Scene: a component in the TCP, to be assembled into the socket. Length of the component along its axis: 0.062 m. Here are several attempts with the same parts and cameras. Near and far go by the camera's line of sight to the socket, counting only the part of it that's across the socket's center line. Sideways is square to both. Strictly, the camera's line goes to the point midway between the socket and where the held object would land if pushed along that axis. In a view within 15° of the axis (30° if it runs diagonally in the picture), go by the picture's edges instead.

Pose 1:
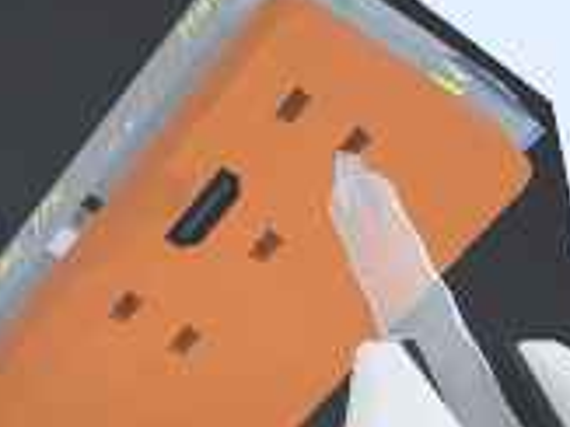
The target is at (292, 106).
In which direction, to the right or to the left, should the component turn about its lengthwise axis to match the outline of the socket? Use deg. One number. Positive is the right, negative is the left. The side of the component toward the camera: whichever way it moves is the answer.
+39
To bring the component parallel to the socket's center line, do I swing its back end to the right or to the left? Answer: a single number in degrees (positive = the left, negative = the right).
0
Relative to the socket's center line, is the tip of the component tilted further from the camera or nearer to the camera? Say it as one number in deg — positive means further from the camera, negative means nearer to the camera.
0
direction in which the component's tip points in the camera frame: [0.00, -0.41, 0.91]

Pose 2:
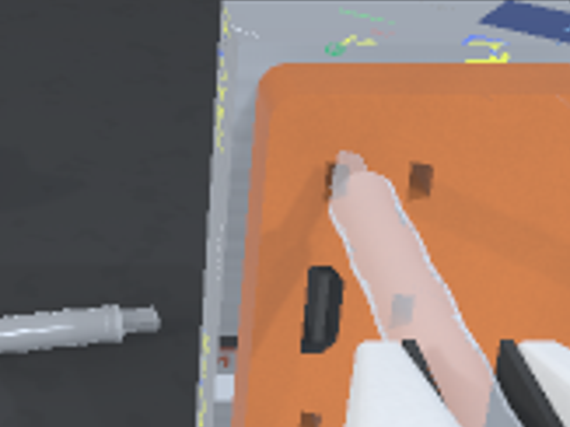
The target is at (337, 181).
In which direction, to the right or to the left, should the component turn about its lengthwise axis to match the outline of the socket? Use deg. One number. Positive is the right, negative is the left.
-6
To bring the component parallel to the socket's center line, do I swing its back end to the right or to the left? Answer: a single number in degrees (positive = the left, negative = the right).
0
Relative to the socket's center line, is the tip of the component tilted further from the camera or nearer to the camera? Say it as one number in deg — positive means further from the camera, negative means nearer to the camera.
0
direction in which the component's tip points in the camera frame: [0.00, -0.41, 0.91]

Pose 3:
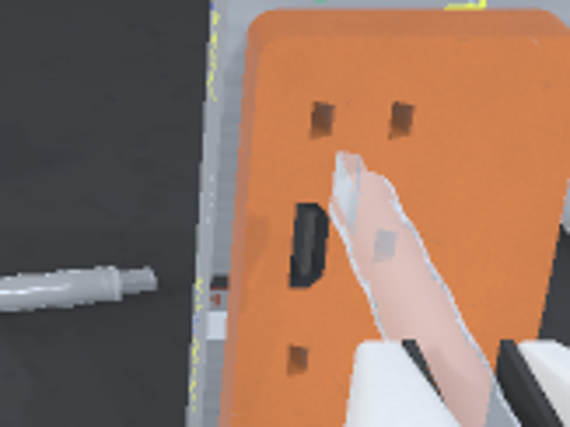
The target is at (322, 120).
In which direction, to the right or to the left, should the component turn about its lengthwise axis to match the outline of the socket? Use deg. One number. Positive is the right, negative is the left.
0
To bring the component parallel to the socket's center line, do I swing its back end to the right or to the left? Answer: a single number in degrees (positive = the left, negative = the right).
0
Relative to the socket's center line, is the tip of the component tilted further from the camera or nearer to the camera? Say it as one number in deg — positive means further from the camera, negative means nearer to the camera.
0
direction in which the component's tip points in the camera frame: [0.00, -0.41, 0.91]

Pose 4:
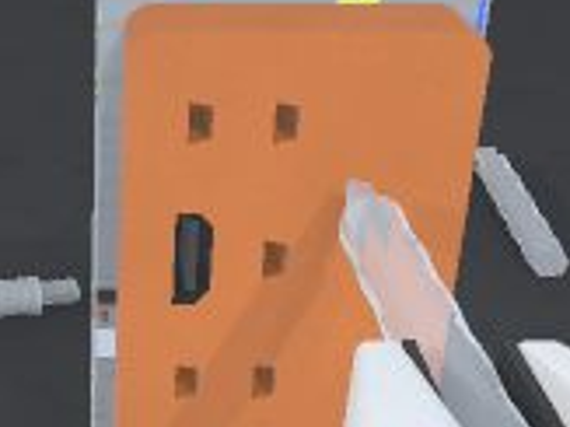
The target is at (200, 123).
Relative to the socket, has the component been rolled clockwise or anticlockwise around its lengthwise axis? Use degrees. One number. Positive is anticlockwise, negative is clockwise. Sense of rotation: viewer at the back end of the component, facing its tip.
0
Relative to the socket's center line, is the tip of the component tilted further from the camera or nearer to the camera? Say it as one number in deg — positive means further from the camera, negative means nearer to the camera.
+6
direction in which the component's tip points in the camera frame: [0.03, -0.32, 0.95]

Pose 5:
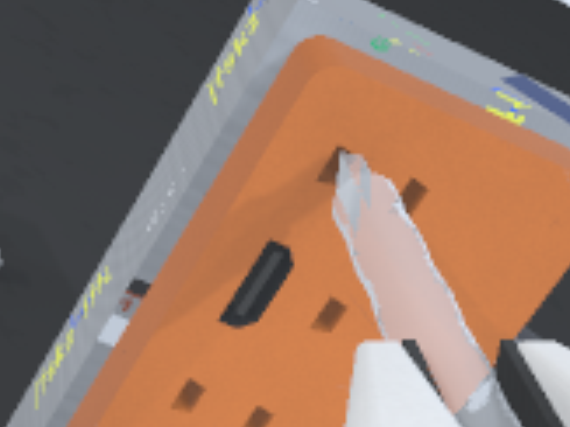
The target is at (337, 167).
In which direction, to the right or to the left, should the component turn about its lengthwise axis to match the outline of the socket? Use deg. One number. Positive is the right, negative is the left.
+25
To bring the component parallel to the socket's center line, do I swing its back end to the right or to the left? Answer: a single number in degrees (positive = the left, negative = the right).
0
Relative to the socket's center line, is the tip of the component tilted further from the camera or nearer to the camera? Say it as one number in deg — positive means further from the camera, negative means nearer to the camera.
0
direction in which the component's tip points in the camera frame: [0.01, -0.40, 0.91]

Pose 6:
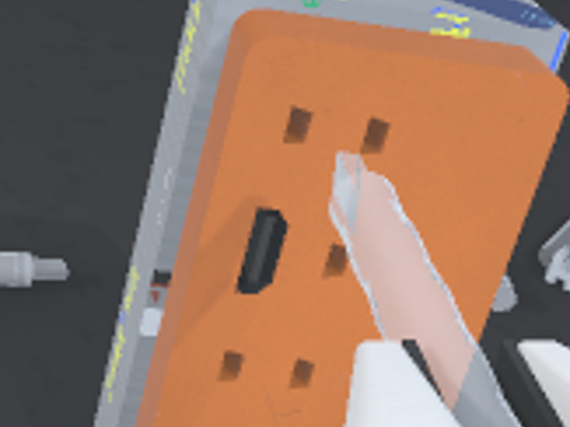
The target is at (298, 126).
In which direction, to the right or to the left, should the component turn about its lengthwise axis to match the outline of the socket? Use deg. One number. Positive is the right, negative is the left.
+9
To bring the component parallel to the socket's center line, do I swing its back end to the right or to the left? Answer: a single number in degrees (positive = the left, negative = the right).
-2
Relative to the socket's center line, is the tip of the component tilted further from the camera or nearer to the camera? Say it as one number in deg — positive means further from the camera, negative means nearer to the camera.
+1
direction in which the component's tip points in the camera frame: [0.00, -0.41, 0.91]

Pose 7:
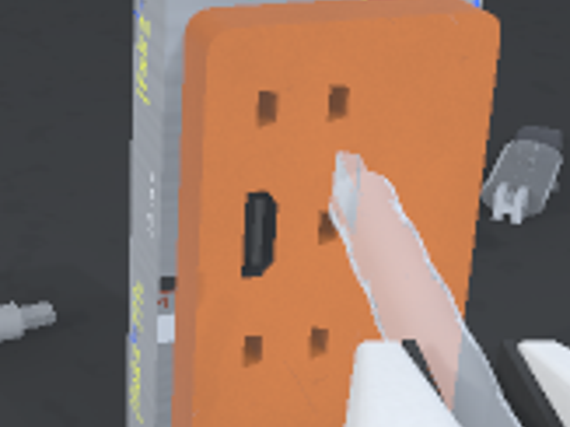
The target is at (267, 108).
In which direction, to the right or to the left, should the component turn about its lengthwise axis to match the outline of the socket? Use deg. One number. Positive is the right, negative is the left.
0
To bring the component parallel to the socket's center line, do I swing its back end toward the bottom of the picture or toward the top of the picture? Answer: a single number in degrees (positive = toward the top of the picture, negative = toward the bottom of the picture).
+11
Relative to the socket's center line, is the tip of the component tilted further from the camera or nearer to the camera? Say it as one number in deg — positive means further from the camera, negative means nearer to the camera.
+6
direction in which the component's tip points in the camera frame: [0.00, -0.41, 0.91]

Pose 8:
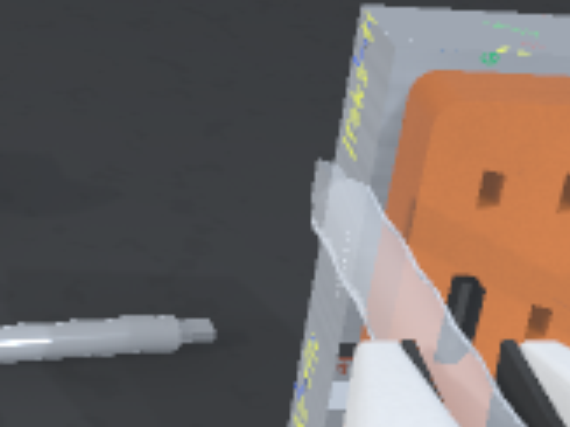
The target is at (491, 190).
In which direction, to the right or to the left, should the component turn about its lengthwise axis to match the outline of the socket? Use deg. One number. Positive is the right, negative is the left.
-2
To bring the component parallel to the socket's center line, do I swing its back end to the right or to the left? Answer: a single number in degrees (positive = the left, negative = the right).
+2
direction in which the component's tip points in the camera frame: [-0.05, -0.38, 0.92]
